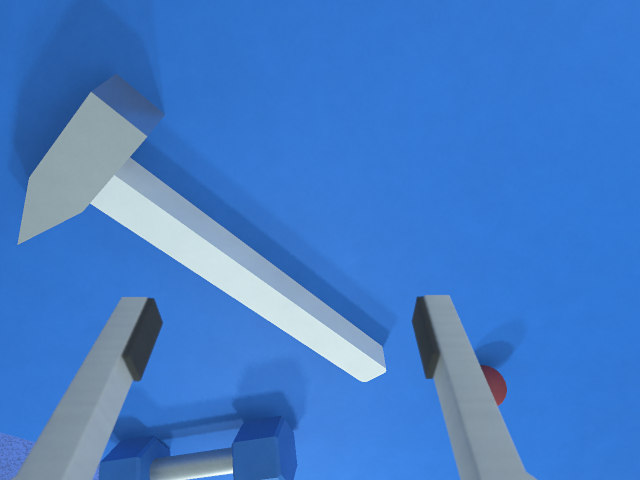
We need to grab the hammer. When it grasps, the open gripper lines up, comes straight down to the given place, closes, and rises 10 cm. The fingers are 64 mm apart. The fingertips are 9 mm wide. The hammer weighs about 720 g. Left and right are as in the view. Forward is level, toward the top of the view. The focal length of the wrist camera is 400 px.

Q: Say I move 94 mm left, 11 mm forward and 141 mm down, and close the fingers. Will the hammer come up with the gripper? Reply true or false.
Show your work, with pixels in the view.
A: Open fingertips: [54, 88] and [180, 88]
Their height above the table: 9 mm
Way in: clear.
The fingers overlap it by 21 mm from their tips.
They meet a corner or a slope.
That's too steep for friction to hold.
Answer: false

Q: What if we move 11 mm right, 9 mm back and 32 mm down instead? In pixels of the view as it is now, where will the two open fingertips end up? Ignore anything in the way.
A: [230, 256] and [424, 255]

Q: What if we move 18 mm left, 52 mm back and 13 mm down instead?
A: [156, 383] and [336, 381]
